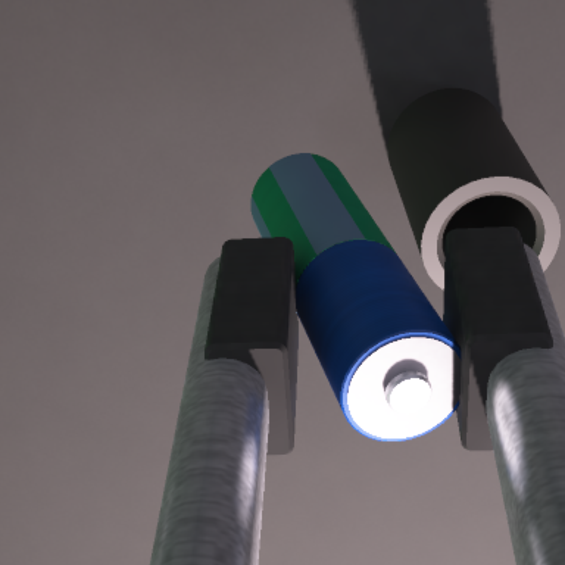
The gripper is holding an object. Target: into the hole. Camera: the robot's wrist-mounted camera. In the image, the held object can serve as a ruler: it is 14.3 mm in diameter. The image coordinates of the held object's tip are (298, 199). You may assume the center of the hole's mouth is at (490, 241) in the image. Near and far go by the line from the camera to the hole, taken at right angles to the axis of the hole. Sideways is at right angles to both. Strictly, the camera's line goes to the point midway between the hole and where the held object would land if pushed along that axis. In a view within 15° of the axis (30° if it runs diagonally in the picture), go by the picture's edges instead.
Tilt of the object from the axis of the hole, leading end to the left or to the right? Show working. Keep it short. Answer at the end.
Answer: Leading end at (298, 199)
50 mm back along its center line: (406, 389)
If it were straight, that would be at (330, 400)
The difference has a component of 74.4 px to the right
At about 9.45 px/mm, that's 74.4 / 9.45 = 7.9 mm
Its tail end leans asin(7.9 / 50) = 9° that way, so its leading end points to the left
So: Left
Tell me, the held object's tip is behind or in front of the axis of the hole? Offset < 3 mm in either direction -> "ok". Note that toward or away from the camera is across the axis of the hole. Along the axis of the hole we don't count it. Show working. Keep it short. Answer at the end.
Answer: Leading end at (298, 199), hole at (490, 241)
Gap along the axis ≈ 8.8 mm
Pushed straight in, it lands at (294, 174)
Its miss has a component of 127.5 px toward the viewer
Scale that way ≈ 5.81 px/mm
Offset = 127.5 / 5.81 = 21.9 mm
So: In front
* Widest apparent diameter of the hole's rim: 98 px
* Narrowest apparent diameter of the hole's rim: 81 px
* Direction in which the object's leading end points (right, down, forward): [-0.18, -0.55, 0.82]
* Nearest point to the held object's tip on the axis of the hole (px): (503, 268)
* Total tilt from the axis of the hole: 9°
